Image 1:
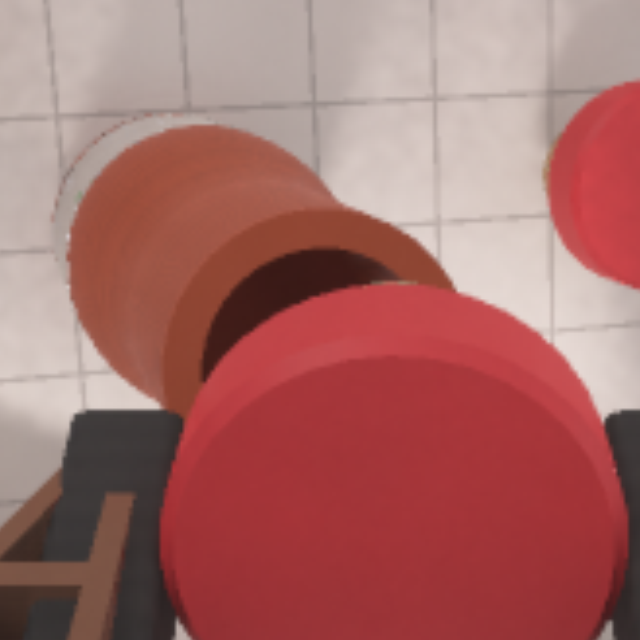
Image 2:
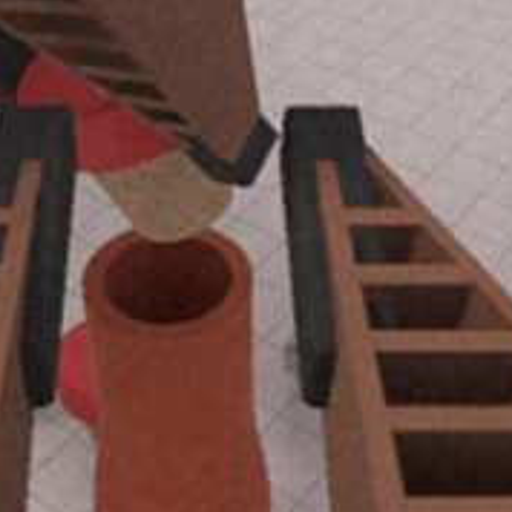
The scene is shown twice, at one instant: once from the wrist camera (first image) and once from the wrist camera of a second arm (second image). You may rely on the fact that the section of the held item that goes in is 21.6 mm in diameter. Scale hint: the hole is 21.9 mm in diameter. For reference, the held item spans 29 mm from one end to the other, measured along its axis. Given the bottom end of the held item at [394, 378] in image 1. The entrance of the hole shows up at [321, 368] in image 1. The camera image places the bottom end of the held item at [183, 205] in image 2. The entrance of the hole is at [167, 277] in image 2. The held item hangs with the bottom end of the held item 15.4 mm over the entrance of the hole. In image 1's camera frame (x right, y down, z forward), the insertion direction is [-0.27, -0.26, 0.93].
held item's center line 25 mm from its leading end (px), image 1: [394, 526]
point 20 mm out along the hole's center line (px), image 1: [378, 419]
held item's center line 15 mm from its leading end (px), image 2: [147, 130]
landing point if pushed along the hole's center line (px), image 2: [187, 277]
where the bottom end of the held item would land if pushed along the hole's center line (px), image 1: [348, 343]
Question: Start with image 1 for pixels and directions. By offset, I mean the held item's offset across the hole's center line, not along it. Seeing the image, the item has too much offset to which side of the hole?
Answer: The right
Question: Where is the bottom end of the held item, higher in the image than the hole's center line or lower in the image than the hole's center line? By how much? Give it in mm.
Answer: higher, 2 mm
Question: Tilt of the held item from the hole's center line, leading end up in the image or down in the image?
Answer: up
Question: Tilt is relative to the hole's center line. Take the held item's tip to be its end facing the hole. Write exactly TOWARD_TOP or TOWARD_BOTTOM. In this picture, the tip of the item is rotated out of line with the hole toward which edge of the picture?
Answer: TOWARD_TOP
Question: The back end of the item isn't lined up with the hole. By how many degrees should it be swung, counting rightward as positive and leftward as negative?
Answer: +15°
